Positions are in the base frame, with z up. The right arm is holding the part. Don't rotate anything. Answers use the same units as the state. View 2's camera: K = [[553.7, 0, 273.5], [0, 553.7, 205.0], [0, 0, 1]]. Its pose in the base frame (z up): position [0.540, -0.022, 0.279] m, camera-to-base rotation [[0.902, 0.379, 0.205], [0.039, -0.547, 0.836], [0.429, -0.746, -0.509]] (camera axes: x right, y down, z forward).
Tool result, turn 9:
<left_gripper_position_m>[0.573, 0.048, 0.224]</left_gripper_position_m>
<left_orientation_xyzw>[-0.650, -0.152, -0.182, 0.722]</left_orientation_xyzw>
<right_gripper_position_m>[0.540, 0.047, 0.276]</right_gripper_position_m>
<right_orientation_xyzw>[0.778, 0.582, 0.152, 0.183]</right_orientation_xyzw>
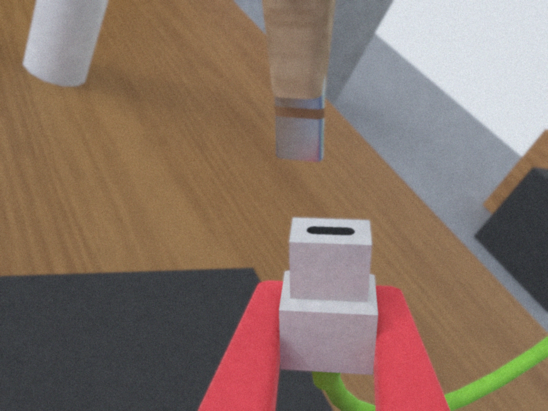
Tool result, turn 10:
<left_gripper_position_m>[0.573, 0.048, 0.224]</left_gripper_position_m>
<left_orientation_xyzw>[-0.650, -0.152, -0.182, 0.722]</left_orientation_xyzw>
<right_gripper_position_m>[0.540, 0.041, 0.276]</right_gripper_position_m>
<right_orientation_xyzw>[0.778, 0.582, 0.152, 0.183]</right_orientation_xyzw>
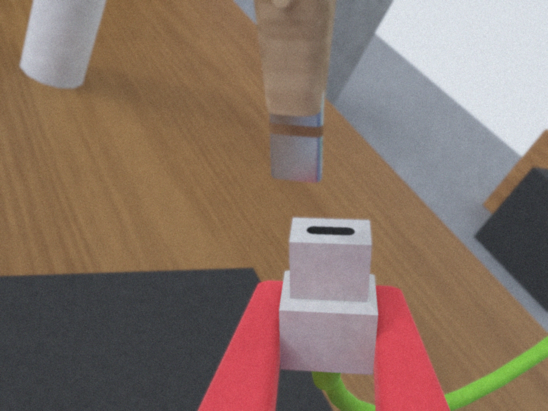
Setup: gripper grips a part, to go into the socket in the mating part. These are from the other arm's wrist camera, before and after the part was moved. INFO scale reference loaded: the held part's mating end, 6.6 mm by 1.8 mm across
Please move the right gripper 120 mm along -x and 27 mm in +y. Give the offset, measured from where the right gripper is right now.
[-0.120, 0.027, 0.000]

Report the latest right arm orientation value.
[0.778, 0.582, 0.152, 0.183]
